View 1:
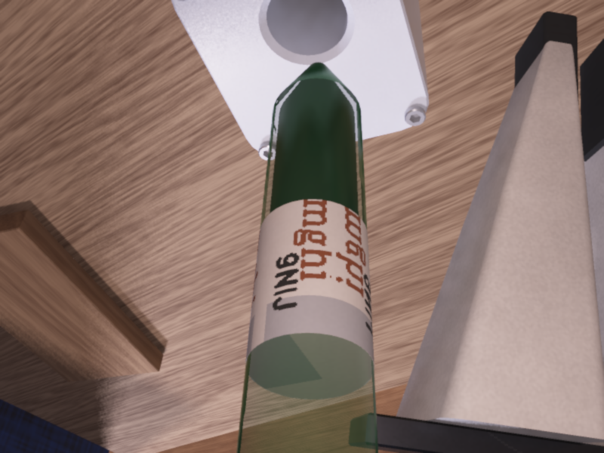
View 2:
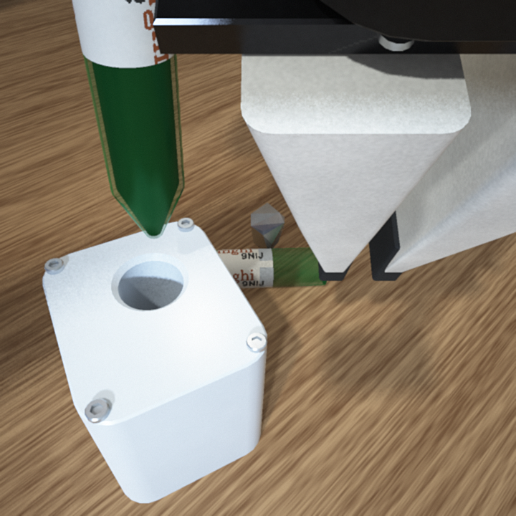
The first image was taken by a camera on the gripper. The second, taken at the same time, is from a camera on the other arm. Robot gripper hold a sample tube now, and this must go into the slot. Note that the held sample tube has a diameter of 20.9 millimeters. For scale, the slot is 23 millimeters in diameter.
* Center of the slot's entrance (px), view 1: (306, 23)
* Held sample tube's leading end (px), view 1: (318, 71)
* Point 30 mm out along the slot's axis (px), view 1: (298, 87)
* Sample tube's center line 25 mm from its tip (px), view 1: (316, 132)
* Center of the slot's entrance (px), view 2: (150, 280)
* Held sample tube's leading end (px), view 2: (154, 233)
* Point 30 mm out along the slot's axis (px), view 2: (136, 216)
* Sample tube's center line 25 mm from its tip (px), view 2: (145, 166)
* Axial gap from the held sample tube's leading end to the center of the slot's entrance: 23 mm
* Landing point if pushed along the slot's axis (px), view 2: (163, 279)
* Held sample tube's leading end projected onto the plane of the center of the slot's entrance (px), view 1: (322, 24)
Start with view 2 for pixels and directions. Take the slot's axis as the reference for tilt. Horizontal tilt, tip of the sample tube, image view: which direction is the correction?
Right
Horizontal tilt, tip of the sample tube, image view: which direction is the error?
Left
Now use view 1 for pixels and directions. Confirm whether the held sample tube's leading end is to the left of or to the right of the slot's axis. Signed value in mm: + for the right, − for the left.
+4
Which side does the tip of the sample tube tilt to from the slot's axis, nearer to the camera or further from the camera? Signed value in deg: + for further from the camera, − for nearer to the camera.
+1
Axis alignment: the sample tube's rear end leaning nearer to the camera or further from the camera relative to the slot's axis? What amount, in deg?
1° nearer
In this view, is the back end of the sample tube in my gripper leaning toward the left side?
No
